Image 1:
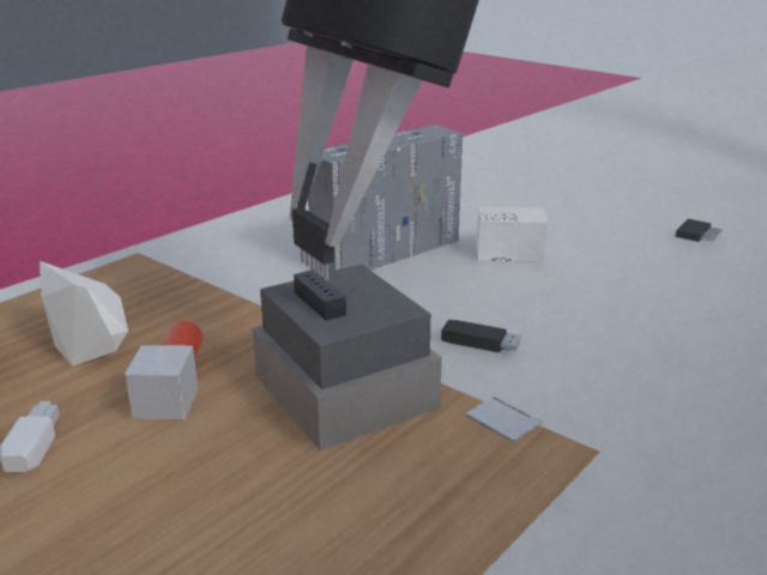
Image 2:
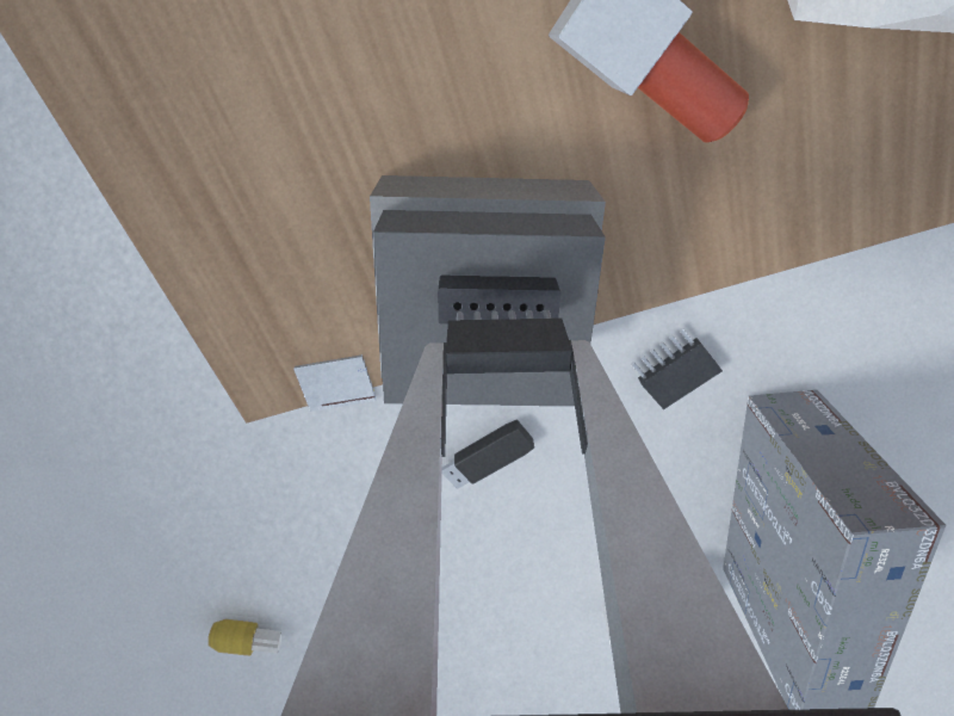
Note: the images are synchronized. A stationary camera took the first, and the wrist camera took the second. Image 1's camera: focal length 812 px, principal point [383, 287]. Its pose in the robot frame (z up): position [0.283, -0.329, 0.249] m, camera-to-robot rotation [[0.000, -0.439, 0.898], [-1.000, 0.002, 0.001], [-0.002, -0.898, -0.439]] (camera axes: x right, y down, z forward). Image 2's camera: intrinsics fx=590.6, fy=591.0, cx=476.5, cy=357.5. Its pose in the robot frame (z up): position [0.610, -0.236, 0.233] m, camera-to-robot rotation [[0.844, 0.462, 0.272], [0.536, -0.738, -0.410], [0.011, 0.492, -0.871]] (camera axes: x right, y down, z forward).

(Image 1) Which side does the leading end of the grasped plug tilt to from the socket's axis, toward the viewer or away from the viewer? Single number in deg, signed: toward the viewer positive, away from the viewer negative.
0

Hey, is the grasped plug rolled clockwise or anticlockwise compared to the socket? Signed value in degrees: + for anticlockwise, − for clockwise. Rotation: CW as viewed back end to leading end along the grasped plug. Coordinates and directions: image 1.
2

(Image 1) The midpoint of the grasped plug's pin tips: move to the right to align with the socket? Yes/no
Yes

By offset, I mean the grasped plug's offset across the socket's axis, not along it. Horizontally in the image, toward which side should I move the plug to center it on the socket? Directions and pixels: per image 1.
The right.

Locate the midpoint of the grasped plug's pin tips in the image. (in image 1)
[314, 270]

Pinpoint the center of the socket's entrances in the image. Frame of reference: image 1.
[318, 284]

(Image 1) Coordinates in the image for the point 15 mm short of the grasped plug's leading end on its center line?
[313, 243]

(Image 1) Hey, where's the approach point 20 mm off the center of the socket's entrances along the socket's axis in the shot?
[317, 249]

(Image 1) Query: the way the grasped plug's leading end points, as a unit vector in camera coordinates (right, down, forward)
[0.00, 0.90, 0.44]

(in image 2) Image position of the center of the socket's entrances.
[498, 307]

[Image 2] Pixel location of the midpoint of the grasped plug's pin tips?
[503, 313]

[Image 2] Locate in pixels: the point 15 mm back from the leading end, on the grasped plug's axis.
[505, 337]

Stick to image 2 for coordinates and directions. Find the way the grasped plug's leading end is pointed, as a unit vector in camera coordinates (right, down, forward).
[-0.01, -0.49, 0.87]

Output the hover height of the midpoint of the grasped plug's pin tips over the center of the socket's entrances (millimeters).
8

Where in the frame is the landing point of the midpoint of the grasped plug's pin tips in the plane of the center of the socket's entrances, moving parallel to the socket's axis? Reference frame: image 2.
[501, 302]

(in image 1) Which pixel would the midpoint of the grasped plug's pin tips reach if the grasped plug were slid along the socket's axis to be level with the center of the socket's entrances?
[315, 285]
